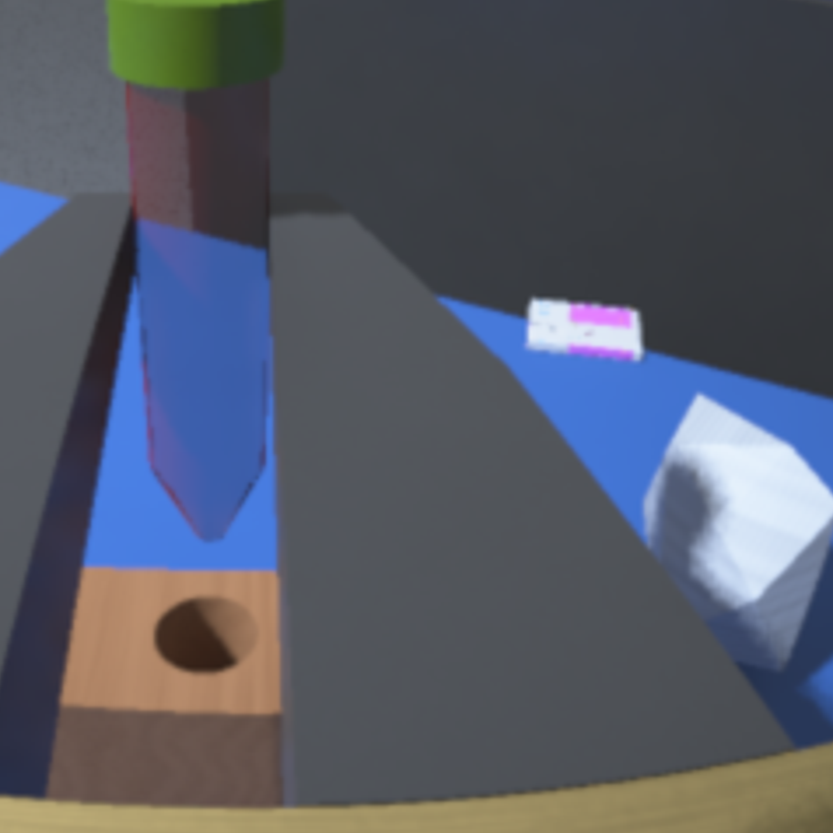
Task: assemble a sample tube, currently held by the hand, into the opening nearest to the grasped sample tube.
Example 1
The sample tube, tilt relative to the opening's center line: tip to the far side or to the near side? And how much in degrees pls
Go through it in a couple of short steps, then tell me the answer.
Tip at (210, 532)
50 mm back along its center line: (202, 276)
If it were straight, that would be at (189, 274)
The difference has a component of 2.8 px to the near side
At about 3.3 px/mm, that's 2.8 / 3.3 = 0.8 mm
Its top leans asin(0.8 / 50) = 1° that way, so its tip points to the far side
So: 1° to the far side

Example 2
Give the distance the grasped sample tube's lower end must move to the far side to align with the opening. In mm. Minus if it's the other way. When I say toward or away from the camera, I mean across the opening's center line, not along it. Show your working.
Tip at (210, 532), opening at (205, 633)
Gap along the axis ≈ 27.0 mm
Pushed straight in, it lands at (219, 634)
Its miss has a component of 2.2 px to the near side
Scale that way ≈ 3.93 px/mm
Offset = 2.2 / 3.93 = 0.6 mm
So: 0.6

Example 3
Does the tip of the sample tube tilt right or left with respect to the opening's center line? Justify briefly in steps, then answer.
Tip at (210, 532)
50 mm back along its center line: (202, 276)
If it were straight, that would be at (189, 274)
The difference has a component of 12.9 px right
At about 7.05 px/mm, that's 12.9 / 7.05 = 1.8 mm
Its top leans asin(1.8 / 50) = 2° that way, so its tip points left
So: Left
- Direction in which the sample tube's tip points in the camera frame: [0.00, 0.89, 0.46]
